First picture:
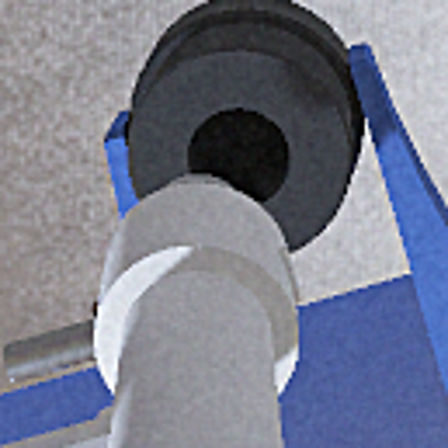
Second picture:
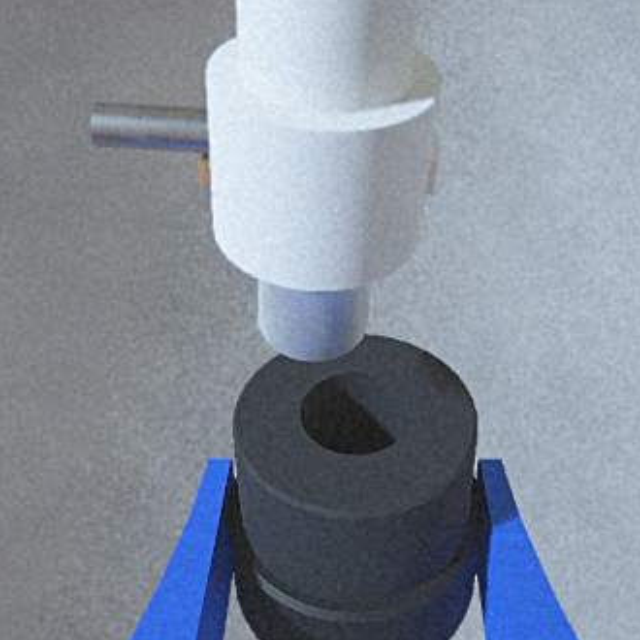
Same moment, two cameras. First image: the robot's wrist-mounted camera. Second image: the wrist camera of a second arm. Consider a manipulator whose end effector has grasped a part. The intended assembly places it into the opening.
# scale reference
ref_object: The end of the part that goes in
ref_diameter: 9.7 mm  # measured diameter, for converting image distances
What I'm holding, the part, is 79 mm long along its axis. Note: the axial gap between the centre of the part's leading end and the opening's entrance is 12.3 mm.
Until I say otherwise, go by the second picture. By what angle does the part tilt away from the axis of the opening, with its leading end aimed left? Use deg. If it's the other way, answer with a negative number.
3
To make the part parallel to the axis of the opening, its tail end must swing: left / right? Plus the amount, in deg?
3° left
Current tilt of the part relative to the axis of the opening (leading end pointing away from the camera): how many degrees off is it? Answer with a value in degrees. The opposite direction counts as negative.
5
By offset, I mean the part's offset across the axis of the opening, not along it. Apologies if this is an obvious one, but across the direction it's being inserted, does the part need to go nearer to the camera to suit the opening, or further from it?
further
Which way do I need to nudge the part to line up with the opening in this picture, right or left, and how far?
Right, 3.9 mm
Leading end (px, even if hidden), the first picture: x=198, y=218
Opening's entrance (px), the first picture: x=238, y=158
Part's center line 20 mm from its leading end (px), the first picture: x=197, y=311
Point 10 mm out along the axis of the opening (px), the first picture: x=232, y=187
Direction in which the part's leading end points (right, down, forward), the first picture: [-0.01, -0.26, 0.97]
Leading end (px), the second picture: x=313, y=323
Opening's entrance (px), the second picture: x=355, y=411
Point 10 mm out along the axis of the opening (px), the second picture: x=356, y=333
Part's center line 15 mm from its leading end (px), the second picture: x=319, y=186
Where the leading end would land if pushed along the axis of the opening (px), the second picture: x=316, y=421
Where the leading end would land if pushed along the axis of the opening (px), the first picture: x=208, y=180
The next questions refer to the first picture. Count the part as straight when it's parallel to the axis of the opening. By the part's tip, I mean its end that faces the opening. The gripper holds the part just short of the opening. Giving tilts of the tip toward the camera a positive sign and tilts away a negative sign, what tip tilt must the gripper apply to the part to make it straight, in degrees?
-2°
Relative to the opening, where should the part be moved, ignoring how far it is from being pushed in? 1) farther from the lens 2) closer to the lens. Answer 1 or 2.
2
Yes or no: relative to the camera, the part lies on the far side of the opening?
Yes
